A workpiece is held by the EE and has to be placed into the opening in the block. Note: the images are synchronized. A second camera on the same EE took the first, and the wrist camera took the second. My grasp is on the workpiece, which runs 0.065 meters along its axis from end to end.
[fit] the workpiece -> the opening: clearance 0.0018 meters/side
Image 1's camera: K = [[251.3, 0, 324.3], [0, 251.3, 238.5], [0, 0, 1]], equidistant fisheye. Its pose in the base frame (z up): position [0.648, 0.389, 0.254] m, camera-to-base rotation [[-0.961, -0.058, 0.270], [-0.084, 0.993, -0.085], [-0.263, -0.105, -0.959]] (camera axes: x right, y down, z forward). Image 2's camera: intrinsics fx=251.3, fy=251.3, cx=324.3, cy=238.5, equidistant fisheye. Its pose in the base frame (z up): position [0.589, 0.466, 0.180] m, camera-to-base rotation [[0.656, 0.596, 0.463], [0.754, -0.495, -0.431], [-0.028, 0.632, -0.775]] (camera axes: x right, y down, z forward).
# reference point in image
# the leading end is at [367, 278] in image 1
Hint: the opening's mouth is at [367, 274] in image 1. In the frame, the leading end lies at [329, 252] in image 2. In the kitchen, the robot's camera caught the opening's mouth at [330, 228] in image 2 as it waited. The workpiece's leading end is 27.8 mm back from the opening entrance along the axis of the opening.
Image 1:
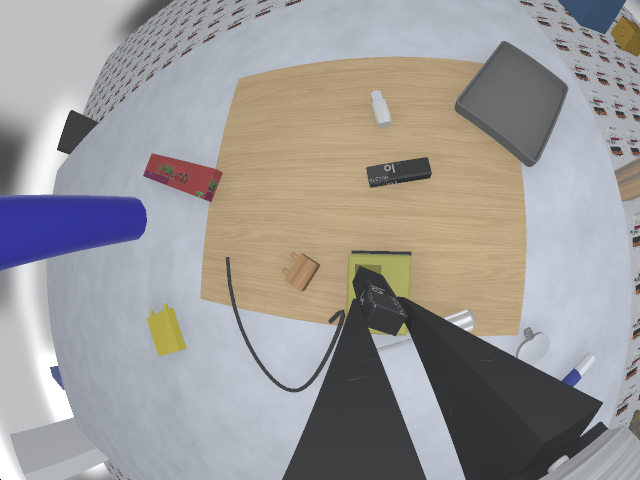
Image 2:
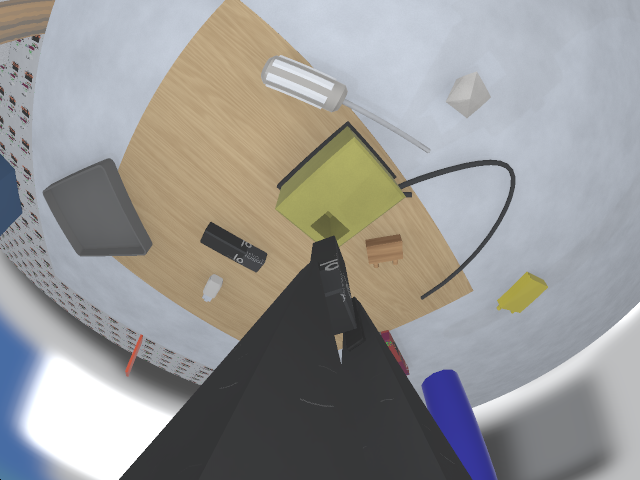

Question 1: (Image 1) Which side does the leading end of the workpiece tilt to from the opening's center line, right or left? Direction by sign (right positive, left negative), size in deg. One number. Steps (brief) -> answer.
Leading end at [367, 278]
50 mm back along its center line: [380, 308]
If it were straight, that would be at [357, 289]
The difference has a component of 22.7 px right
At about 1.83 px/mm, that's 22.7 / 1.83 = 12.4 mm
Its back end leans asin(12.4 / 50) = 14° that way, so its leading end points left
=> -14

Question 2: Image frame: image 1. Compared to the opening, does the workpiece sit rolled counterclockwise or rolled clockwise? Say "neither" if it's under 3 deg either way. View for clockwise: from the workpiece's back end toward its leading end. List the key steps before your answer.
Across its leading end, its midline runs from [363, 285] to [370, 271]
Matched to the opening, that would run from [366, 285] to [367, 270]
So it's rolled about 23° clockwise
=> Clockwise

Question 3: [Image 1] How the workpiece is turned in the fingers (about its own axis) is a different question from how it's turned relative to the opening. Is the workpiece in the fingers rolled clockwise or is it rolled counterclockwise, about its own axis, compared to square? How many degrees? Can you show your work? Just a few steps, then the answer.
Across its leading end, its midline runs from [363, 285] to [370, 271]
Square in the fingers, that would run from [366, 285] to [367, 270]
So it's rolled about 23° clockwise
=> Clockwise, 23 deg

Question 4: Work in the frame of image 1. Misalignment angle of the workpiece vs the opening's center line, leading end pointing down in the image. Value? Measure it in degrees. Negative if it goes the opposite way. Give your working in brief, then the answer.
Leading end at [367, 278]
50 mm back along its center line: [380, 308]
If it were straight, that would be at [357, 289]
The difference has a component of 18.8 px down in the image
At about 1.79 px/mm, that's 18.8 / 1.79 = 10.5 mm
Its back end leans asin(10.5 / 50) = 12° that way, so its leading end points up in the image
=> -12
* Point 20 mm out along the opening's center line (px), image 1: [365, 277]
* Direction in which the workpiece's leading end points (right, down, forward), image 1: [0.01, -0.18, 0.98]
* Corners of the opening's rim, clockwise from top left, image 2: [310, 225], [328, 210], [350, 230], [332, 244]
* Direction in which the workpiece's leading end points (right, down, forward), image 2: [0.00, -0.30, 0.95]
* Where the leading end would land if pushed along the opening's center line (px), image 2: [327, 226]
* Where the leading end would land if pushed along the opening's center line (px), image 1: [370, 274]

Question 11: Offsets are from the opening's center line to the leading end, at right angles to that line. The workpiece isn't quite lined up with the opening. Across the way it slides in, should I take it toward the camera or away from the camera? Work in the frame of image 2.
away

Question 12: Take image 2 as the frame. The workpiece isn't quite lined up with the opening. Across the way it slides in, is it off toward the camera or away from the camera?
toward
